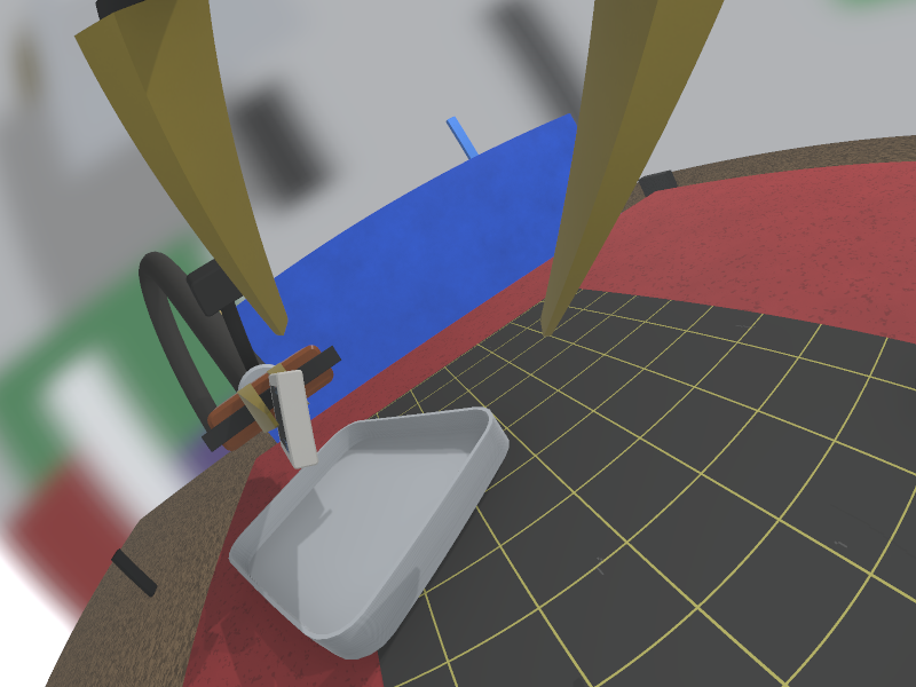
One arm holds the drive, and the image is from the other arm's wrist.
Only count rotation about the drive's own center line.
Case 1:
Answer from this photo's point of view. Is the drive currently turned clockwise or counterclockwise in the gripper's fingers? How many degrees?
clockwise, 25 degrees
